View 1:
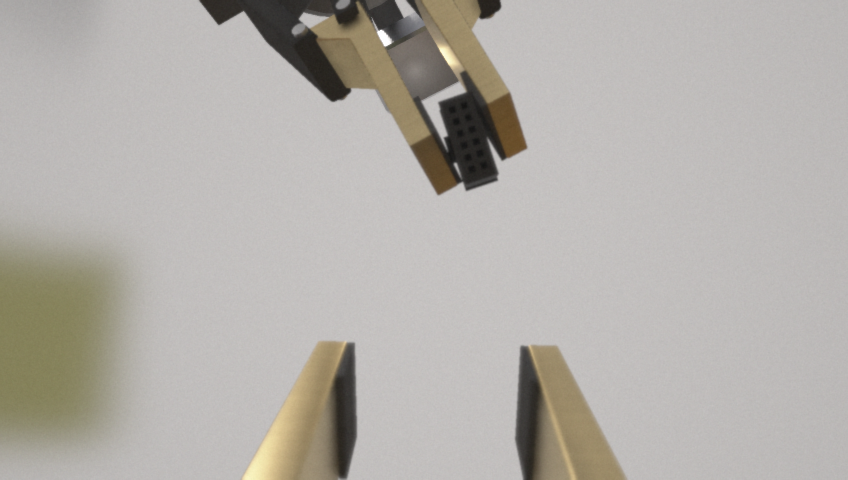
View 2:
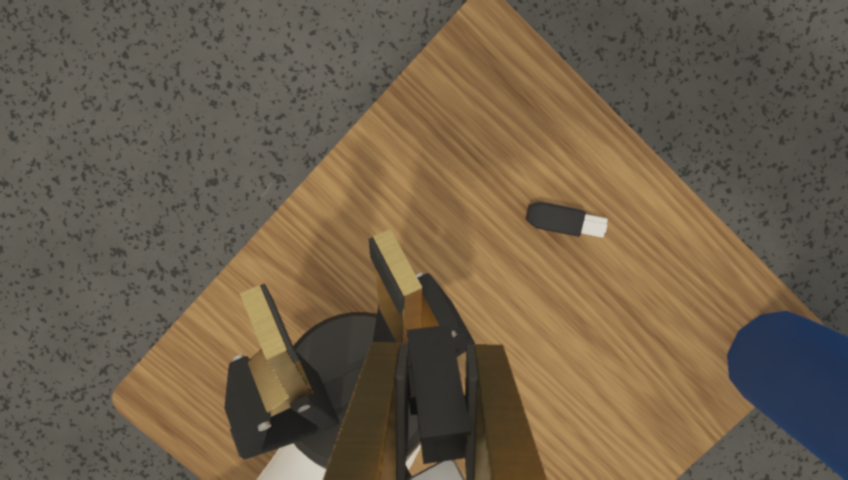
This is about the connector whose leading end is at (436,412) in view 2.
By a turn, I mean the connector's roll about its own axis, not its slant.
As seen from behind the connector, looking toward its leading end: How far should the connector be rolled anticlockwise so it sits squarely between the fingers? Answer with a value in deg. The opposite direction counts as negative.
-9.4
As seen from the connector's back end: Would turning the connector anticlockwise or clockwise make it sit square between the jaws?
clockwise
